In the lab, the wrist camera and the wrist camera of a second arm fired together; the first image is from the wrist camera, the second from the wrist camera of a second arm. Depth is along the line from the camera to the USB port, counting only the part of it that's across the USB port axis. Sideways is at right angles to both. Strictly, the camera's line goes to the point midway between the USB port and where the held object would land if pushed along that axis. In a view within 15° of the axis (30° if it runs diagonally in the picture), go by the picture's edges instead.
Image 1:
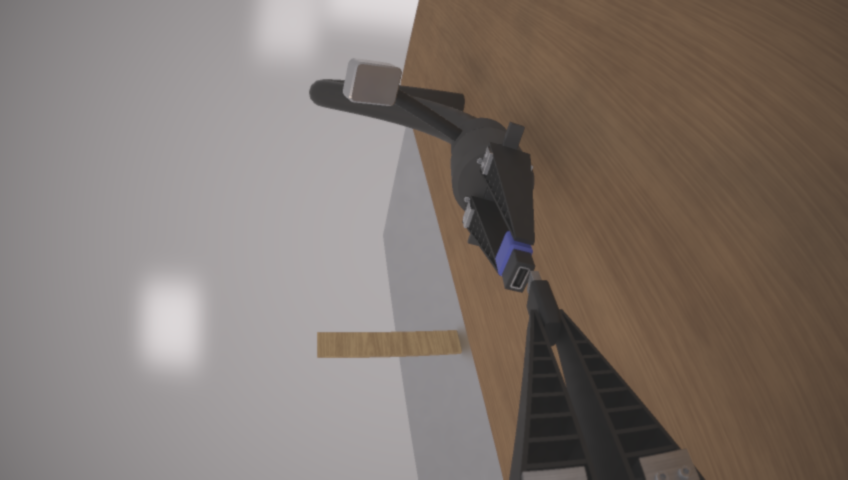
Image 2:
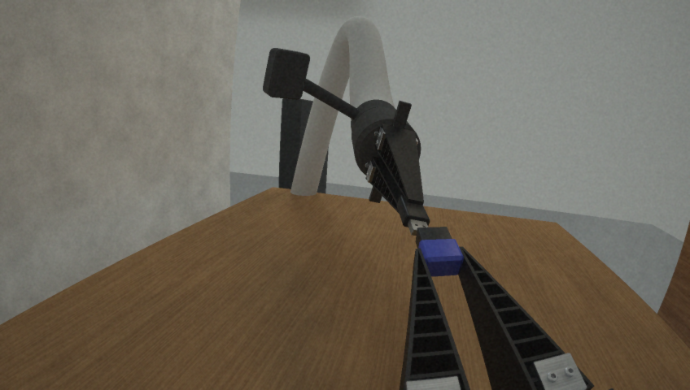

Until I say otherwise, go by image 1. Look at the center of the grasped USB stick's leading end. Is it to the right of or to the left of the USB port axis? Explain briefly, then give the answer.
Tip at [532, 280], USB port at [520, 278]
Gap along the axis ≈ 6.6 mm
Pushed straight in, it lands at [530, 273]
Its miss has a component of 11.2 px to the right
Scale that way ≈ 1.89 px/mm
Offset = 11.2 / 1.89 = 5.9 mm
Answer: right

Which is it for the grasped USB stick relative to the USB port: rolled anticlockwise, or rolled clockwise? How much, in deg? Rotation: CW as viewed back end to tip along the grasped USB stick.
anticlockwise, 15°

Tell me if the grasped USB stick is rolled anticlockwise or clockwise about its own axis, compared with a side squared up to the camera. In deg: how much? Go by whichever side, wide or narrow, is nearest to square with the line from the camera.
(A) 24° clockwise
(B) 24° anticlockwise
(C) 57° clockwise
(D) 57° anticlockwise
A

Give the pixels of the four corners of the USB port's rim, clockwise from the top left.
[520, 267], [528, 269], [519, 288], [511, 286]

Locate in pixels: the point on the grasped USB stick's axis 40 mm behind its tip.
[549, 332]

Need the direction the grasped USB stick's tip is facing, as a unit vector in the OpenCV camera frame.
[0.04, -0.47, 0.88]

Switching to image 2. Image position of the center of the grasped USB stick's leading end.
[421, 233]

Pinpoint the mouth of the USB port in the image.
[431, 234]

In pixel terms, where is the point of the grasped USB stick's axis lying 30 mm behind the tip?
[411, 208]

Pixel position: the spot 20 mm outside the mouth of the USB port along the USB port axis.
[424, 216]

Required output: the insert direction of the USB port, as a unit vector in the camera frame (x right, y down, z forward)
[0.00, 0.47, -0.88]

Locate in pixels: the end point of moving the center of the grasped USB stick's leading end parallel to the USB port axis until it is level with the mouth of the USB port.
[423, 240]
